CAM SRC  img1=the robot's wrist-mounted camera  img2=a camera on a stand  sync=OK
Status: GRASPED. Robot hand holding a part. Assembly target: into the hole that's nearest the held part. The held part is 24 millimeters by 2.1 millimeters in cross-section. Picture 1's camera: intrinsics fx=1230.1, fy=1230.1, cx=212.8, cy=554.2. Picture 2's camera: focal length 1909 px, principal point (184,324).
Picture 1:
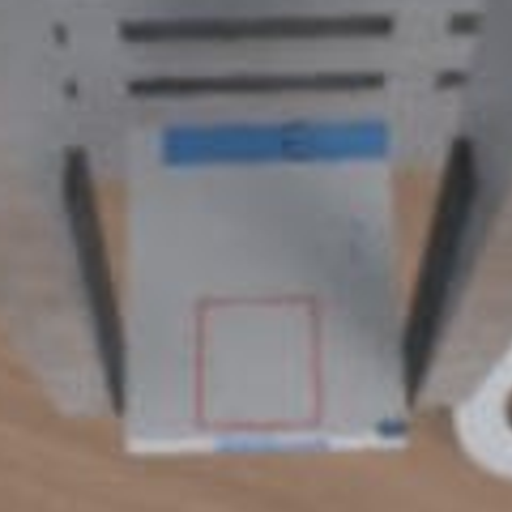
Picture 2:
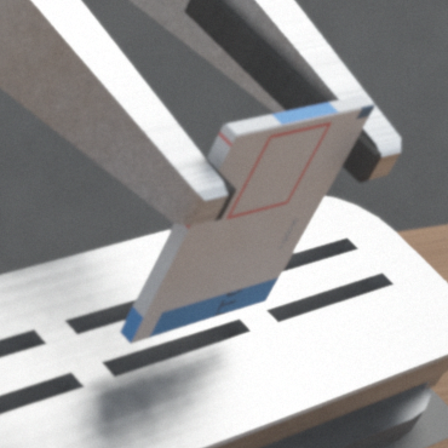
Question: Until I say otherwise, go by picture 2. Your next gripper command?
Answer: It's lined up and straight, so push it straight in.
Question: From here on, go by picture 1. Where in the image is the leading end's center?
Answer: (257,129)
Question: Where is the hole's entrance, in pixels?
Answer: (256,84)
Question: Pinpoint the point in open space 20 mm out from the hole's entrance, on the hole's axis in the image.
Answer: (260,270)
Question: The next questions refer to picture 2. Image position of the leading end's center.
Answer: (194,317)
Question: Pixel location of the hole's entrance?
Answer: (179,346)
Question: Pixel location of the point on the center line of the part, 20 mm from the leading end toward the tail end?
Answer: (260,194)
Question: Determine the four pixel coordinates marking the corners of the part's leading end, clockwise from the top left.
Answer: (119,333), (254,291), (265,302), (129,345)
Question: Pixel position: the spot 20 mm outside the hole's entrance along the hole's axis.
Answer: (242,226)
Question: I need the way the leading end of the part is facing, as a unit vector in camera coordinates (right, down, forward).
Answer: [-0.37, 0.71, 0.60]
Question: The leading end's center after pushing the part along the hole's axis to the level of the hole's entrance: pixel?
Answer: (179,346)
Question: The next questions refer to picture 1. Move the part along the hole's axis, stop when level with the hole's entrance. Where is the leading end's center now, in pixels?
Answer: (256,84)
